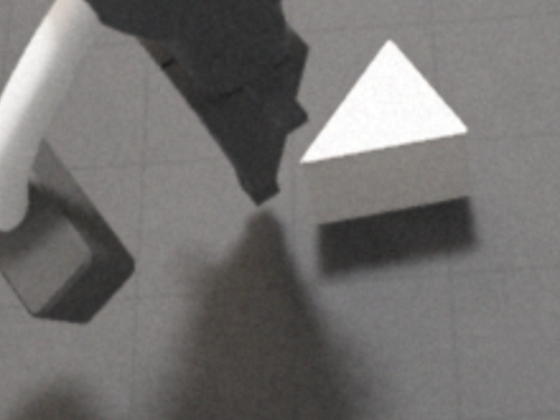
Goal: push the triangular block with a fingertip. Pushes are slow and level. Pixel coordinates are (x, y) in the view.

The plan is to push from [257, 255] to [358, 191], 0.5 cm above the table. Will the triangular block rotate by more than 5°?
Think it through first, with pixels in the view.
In the view, it goes mostly right.
The center of mass is at [390, 143]. Projected to the push's height, it's at [394, 169].
The push's line passes through the center of mass.
Pushing right, through the center of mass, slides it with almost no turn.
Answer: No
